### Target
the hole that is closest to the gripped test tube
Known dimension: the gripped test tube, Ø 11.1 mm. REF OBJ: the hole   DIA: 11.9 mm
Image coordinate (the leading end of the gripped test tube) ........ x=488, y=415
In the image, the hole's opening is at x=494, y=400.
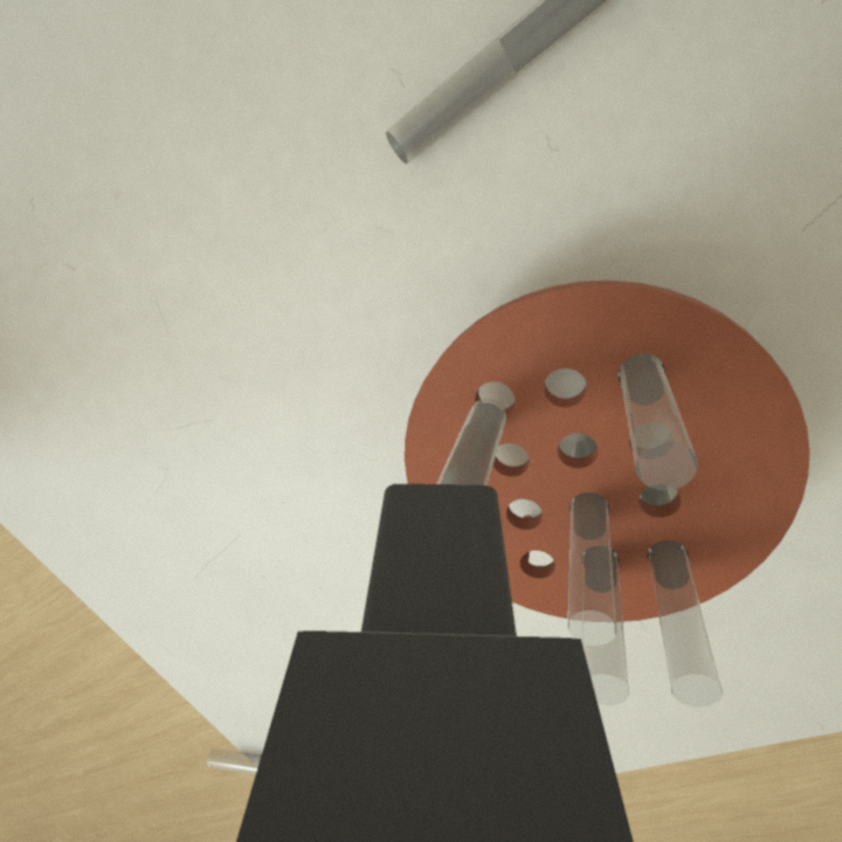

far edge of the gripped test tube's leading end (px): x=483, y=429
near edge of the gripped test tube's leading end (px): x=493, y=400
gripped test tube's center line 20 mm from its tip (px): x=476, y=445
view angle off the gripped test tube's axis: 26 deg
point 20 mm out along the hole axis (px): x=484, y=430
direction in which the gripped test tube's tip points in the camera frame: [0.25, -0.44, 0.87]
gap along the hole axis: 1.8 mm
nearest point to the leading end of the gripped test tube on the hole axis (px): x=493, y=403
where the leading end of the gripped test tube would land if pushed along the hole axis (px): x=489, y=412
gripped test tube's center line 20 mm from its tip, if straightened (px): x=477, y=446

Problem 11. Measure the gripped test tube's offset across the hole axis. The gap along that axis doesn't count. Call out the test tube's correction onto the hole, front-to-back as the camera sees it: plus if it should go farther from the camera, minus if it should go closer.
-4.3 mm

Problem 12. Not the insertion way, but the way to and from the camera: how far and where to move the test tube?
4.3 mm closer to the camera

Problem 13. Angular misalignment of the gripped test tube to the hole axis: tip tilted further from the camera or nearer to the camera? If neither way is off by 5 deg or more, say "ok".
ok
